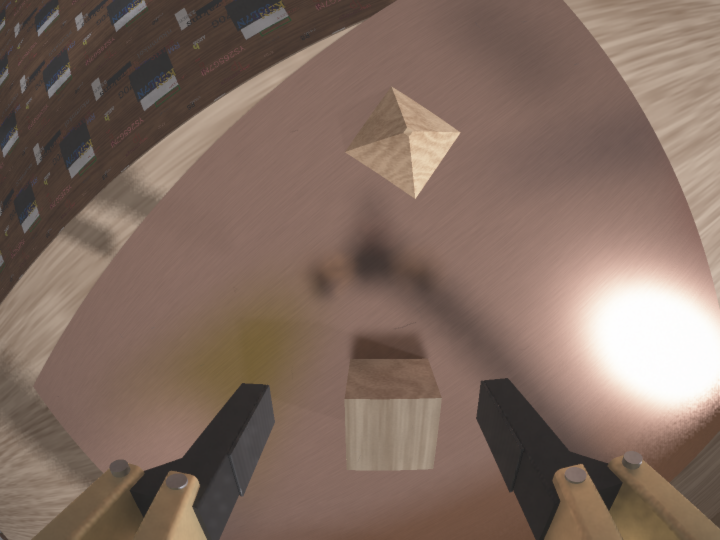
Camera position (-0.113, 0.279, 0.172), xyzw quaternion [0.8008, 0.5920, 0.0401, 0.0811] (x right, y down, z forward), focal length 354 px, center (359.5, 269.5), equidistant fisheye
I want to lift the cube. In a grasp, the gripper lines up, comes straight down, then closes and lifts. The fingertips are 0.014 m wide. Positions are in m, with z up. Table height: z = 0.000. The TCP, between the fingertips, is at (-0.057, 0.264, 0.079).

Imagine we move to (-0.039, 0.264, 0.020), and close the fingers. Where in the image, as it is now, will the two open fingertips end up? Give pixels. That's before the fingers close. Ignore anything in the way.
(317, 370) and (451, 367)

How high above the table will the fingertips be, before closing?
0.020 m

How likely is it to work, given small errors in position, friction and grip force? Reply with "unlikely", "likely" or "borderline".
borderline
